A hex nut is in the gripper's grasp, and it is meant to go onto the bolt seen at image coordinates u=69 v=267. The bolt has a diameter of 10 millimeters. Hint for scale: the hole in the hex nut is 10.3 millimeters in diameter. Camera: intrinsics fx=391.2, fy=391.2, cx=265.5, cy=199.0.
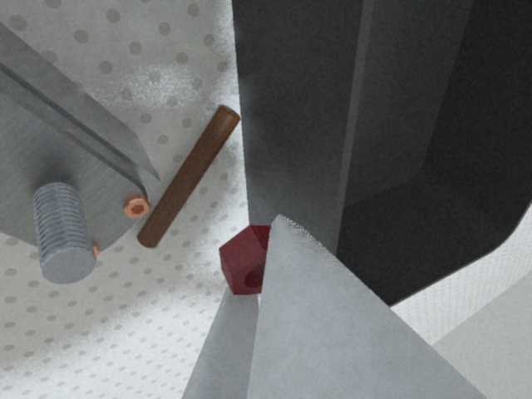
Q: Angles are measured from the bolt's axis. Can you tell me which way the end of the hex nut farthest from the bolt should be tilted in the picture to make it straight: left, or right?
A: Right
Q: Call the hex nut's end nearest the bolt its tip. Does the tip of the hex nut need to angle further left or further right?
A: Further left
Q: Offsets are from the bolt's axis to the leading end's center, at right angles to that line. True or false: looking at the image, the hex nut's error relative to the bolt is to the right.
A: True
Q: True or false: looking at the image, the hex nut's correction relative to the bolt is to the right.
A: False
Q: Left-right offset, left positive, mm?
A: -36.4 mm
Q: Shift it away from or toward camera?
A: Toward
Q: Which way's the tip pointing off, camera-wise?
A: Toward the camera.
